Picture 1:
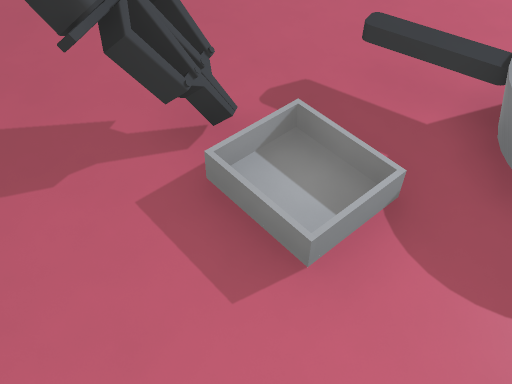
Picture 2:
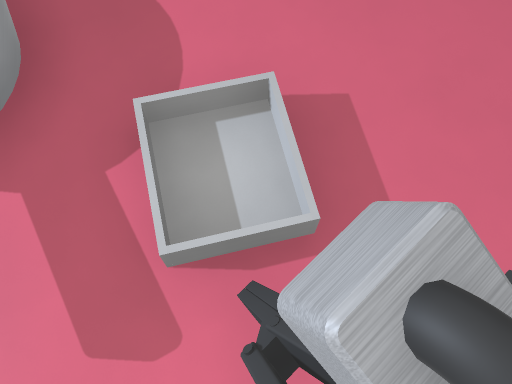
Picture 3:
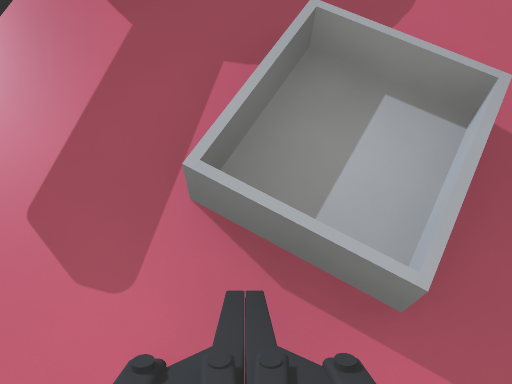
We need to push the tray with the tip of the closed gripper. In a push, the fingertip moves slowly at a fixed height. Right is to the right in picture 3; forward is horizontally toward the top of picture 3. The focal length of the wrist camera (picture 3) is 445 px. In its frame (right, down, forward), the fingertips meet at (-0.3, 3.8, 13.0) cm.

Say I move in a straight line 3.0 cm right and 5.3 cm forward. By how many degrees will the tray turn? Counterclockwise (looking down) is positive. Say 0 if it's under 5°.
0

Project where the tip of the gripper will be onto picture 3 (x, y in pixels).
(331, 168)

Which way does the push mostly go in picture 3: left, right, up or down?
up

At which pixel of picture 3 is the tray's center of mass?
(349, 142)

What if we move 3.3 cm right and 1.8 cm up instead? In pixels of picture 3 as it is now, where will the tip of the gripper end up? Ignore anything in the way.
(374, 306)
